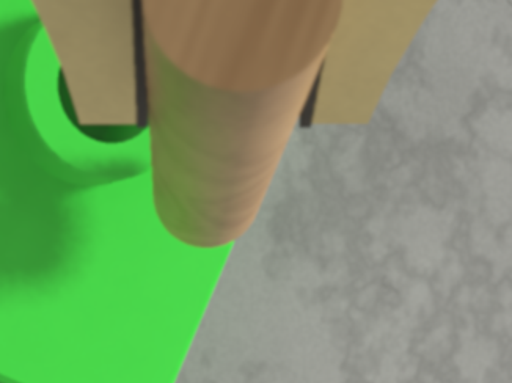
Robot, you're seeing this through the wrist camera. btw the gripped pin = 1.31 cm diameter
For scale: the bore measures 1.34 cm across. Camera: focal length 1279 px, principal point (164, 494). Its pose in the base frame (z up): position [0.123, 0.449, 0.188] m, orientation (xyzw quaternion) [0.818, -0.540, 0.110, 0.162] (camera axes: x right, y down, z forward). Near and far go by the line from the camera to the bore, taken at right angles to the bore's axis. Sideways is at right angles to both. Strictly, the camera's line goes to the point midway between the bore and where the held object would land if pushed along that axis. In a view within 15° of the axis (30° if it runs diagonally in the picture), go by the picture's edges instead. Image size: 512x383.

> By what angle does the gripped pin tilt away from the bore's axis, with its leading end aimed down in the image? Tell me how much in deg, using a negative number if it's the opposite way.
+12
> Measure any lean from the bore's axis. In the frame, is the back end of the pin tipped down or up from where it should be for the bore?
up
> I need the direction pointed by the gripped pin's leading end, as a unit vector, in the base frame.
[0.05, -0.37, -0.93]
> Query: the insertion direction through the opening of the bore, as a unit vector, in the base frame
[0.00, 0.00, -1.00]
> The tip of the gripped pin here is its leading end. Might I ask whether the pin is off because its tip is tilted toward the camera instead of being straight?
No
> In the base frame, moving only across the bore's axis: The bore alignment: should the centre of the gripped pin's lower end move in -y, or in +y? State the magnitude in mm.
+y, 14.0 mm
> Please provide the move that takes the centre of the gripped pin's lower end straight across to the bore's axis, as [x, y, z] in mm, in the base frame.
[8.0, 14.0, 0.0]
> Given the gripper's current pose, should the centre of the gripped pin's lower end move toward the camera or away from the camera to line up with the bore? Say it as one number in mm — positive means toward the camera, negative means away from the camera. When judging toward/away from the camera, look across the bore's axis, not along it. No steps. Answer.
+4.8
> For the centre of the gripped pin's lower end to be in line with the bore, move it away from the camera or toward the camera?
toward
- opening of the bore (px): (109, 87)
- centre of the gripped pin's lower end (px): (206, 193)
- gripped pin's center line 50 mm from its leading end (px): (226, 81)
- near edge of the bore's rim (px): (60, 102)
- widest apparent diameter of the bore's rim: 113 px
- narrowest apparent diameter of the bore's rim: 101 px
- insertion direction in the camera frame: [-0.36, -0.15, 0.92]
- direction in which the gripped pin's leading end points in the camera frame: [0.00, -0.05, 1.00]
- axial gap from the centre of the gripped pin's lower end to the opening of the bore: 8.8 mm
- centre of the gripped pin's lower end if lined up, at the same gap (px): (133, 76)
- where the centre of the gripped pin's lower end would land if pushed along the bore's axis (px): (179, 198)
